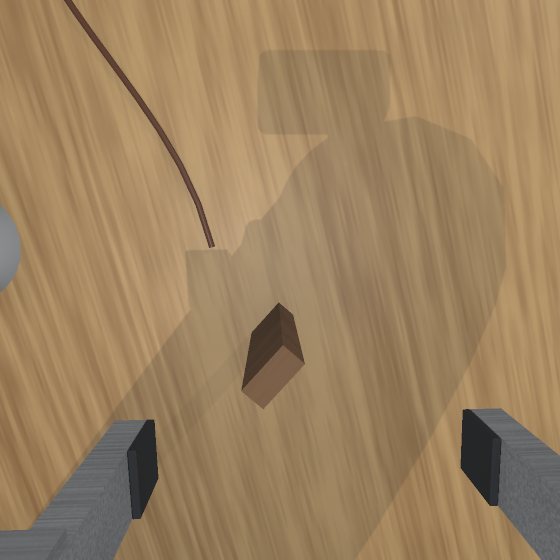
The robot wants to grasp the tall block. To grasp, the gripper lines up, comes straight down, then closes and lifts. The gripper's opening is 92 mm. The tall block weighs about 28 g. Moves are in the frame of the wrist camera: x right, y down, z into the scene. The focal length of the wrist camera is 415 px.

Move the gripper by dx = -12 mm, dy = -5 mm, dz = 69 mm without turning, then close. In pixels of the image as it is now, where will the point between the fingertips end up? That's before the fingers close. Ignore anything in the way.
[273, 374]

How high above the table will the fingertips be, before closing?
111 mm

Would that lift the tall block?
No.
